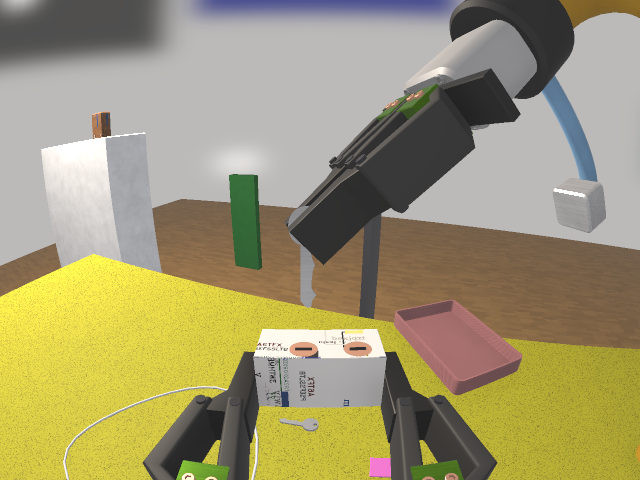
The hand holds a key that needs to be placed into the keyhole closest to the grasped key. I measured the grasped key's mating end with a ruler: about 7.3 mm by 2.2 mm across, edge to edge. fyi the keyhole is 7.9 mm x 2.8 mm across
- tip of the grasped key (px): (308, 307)
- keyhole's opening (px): (303, 349)
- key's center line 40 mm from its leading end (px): (308, 218)
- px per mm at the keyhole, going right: 2.2
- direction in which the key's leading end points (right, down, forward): [0.00, 1.00, -0.04]
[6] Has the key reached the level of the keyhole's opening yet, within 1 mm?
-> no
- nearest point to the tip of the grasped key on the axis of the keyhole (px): (302, 311)
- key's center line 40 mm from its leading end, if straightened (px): (307, 219)
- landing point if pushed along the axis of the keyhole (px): (309, 344)
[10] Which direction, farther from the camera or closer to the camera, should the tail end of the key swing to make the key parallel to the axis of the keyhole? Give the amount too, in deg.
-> closer, 16 degrees
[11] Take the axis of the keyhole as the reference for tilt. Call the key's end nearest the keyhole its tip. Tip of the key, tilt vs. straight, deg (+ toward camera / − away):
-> 16°
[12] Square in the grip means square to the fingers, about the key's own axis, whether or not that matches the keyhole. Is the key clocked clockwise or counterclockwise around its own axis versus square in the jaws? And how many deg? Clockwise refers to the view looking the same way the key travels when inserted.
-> Can't tell exactly from this view: somewhere between 37 degrees clockwise and 7 degrees clockwise. A closer look or another angle would help.
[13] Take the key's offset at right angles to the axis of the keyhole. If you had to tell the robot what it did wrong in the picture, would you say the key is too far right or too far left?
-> I'd say it's too far right.
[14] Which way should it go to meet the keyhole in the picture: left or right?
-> Left
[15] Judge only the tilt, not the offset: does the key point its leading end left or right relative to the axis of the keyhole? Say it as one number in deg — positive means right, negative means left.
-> -1
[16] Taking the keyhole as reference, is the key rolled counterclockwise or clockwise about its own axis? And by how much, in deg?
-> Unclear from this view: somewhere between 13 degrees clockwise and 17 degrees counterclockwise. A closer look or another angle would help.
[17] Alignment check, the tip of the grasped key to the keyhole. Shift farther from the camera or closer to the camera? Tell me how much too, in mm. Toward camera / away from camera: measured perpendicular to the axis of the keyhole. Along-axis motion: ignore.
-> closer, 4.4 mm
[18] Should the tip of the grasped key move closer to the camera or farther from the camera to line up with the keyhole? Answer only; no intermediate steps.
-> closer
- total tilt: 16 degrees
